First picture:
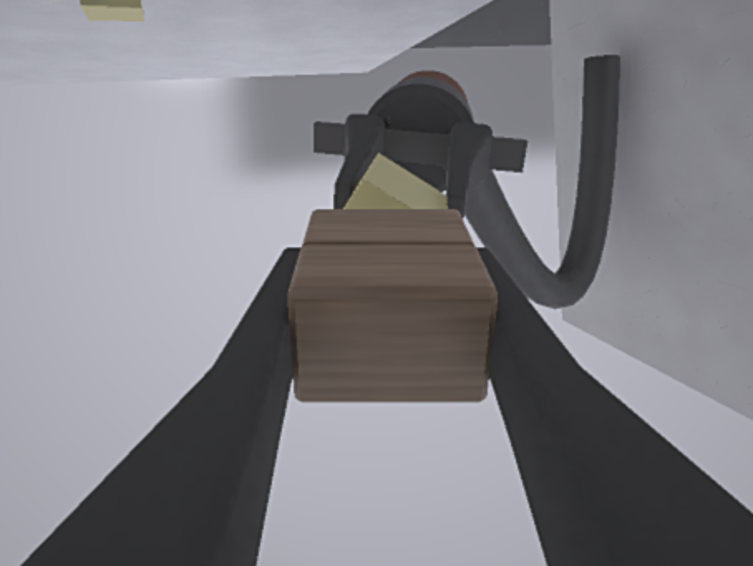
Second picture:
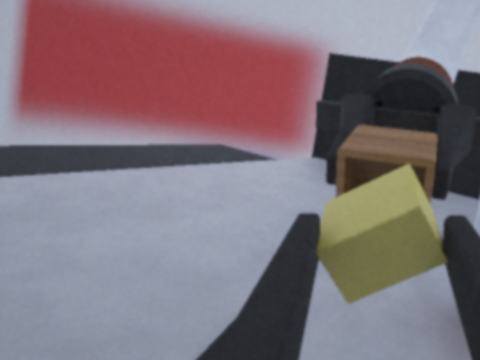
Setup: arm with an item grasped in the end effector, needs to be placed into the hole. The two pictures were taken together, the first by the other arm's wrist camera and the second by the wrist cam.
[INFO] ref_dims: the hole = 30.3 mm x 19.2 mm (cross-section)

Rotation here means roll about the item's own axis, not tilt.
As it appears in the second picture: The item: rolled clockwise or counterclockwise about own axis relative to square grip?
counterclockwise
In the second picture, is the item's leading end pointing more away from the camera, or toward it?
away
